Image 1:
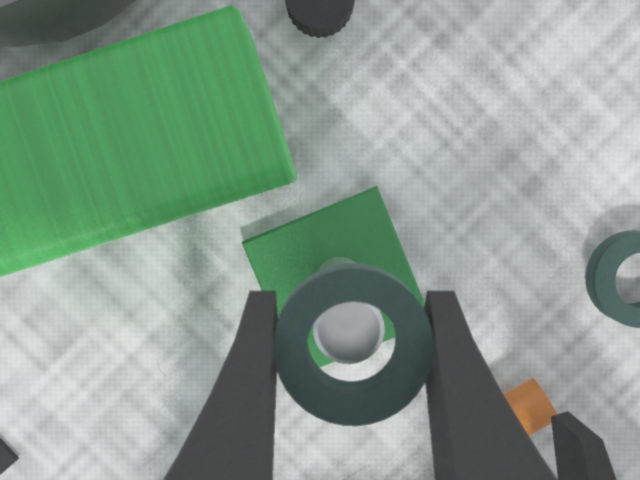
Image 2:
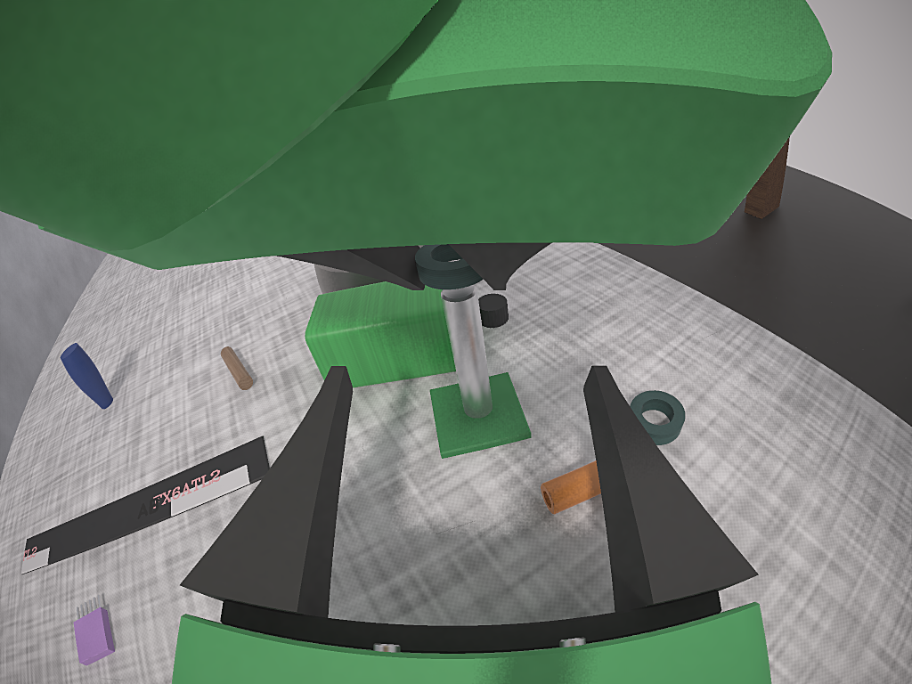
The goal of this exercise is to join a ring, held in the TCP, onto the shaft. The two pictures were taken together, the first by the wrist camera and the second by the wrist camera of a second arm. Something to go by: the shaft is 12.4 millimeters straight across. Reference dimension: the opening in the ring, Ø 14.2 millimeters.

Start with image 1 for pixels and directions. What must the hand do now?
It's lined up and straight, so slide it straight on.
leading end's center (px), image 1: [351, 337]
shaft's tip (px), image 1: [349, 330]
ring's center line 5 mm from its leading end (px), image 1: [352, 345]
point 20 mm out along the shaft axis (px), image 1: [354, 359]
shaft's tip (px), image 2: [458, 289]
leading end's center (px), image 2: [455, 270]
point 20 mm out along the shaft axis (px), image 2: [449, 236]
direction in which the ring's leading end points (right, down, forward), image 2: [0.15, 0.77, 0.62]
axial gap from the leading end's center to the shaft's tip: 7.5 mm
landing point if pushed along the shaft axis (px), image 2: [458, 289]
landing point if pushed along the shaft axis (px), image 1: [349, 328]

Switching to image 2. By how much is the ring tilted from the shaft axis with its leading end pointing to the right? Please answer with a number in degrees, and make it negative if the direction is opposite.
0
